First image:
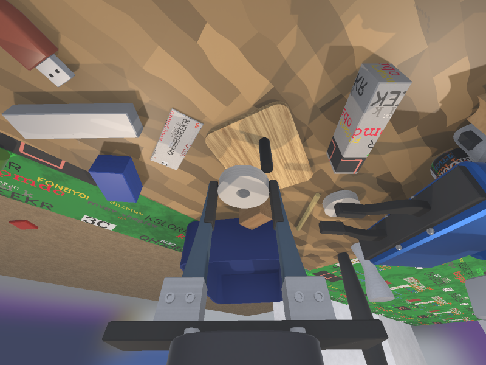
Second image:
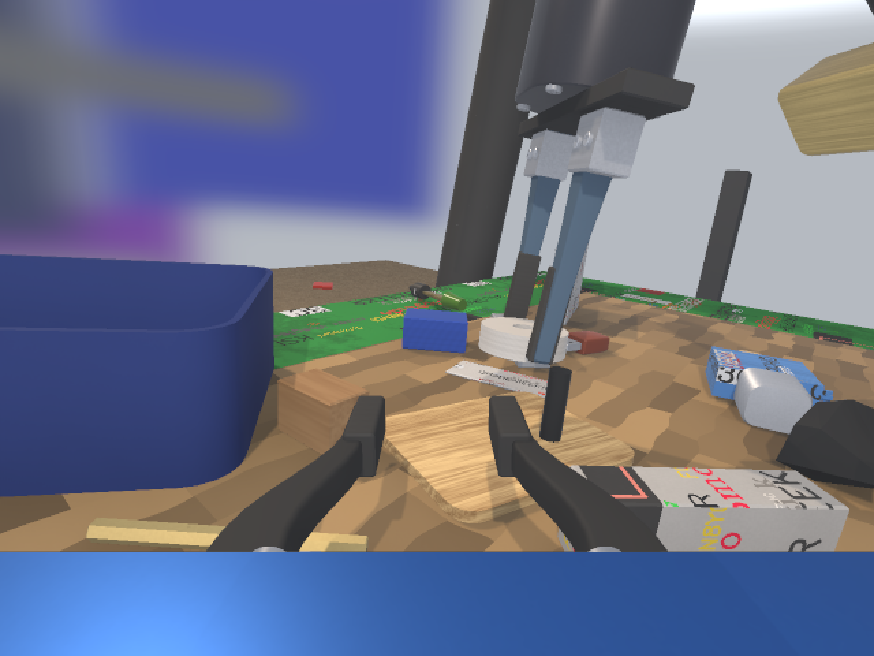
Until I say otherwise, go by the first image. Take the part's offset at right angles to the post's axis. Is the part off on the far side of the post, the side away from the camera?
Yes
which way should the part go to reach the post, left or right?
right
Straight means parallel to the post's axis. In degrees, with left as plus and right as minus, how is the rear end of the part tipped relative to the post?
+3°
